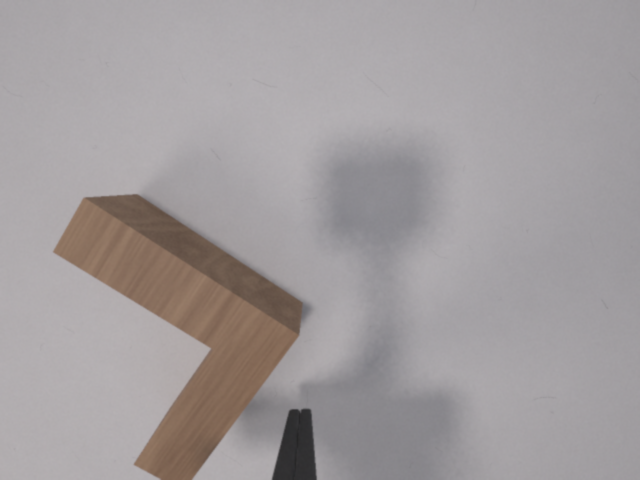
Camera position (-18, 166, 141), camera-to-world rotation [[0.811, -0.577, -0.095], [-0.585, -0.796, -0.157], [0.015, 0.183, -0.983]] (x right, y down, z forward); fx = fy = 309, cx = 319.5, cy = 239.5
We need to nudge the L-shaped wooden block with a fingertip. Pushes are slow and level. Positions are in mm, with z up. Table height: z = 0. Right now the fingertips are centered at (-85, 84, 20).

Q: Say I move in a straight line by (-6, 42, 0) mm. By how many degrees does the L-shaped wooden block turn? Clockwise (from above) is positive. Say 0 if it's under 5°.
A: 0

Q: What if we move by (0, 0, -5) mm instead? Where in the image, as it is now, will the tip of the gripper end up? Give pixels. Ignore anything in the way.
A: (301, 413)

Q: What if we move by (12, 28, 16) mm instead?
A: (280, 385)

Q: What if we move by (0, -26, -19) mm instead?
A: (331, 429)

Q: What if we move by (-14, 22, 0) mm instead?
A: (245, 403)

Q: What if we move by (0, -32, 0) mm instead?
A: (342, 470)
